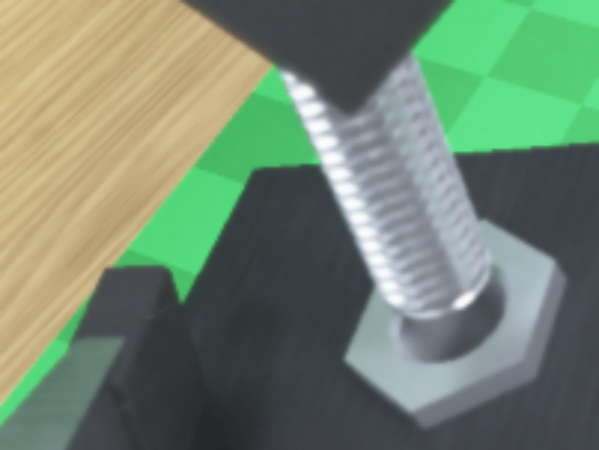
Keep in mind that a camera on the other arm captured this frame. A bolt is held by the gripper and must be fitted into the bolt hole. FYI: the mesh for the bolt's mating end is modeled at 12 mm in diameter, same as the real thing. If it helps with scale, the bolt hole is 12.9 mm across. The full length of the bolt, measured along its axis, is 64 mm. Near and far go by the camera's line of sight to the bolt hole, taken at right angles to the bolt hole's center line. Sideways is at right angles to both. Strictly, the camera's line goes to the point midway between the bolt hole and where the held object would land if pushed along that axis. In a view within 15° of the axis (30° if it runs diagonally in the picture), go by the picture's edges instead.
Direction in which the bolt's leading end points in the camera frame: [0.21, 0.71, 0.67]
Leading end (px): (437, 278)
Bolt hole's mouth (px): (448, 310)
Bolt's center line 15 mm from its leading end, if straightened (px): (368, 183)

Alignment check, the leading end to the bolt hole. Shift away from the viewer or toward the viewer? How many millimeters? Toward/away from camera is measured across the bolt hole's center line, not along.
Away, 4.2 mm

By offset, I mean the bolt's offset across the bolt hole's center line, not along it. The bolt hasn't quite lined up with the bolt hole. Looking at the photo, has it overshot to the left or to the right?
It has overshot to the right.

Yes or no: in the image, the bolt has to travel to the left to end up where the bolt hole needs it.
Yes
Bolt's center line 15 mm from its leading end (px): (393, 173)
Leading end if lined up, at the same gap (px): (413, 262)
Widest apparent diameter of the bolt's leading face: 112 px
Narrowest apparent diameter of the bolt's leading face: 76 px
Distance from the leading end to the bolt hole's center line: 4.3 mm
